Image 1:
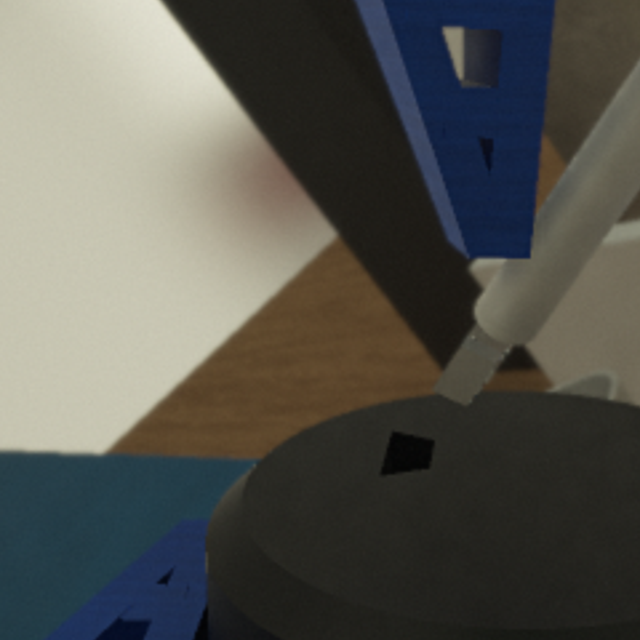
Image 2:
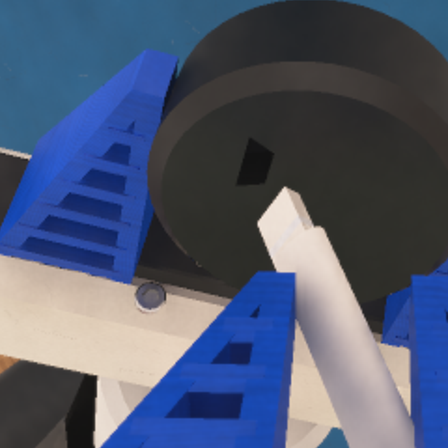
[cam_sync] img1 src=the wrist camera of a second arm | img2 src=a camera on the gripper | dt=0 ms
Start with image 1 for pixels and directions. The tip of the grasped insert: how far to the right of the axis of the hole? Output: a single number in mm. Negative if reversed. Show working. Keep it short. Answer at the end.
Tip at [461, 385], hole at [409, 453]
Gap along the axis ≈ 5.2 mm
Pushed straight in, it lands at [460, 455]
Its miss has a component of 51.1 px right
Scale that way ≈ 14.25 px/mm
Offset = 51.1 / 14.25 = 3.6 mm
Answer: 3.6
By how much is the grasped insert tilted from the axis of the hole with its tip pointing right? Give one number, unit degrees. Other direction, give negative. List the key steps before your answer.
Tip at [461, 385]
20 mm back along its center line: [621, 152]
If it were straight, that would be at [465, 97]
The difference has a component of 153.0 px right
At about 15.4 px/mm, that's 153.0 / 15.4 = 9.9 mm
Its rear end leans asin(9.9 / 20) = 30° that way, so its tip points left
Answer: -30
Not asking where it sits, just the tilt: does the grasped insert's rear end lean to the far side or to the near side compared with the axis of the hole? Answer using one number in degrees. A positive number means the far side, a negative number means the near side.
-11
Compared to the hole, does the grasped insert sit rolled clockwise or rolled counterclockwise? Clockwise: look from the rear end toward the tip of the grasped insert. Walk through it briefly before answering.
Across its tip, its midline runs from [446, 374] to [475, 396]
Matched to the hole, that would run from [445, 376] to [476, 394]
So it's rolled about 15° clockwise
Answer: Clockwise
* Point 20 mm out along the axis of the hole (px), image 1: [410, 173]
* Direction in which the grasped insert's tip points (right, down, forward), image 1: [-0.53, 0.78, 0.33]
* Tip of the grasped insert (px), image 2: [279, 204]
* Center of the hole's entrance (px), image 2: [255, 165]
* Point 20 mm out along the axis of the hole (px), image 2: [225, 298]
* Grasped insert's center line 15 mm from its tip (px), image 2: [330, 320]
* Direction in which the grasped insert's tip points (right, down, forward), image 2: [-0.41, -0.73, 0.55]
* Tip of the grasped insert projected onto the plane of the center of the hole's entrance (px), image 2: [285, 173]
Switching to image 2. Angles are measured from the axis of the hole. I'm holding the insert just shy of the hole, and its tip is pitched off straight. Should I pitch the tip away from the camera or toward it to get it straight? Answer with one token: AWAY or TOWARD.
AWAY
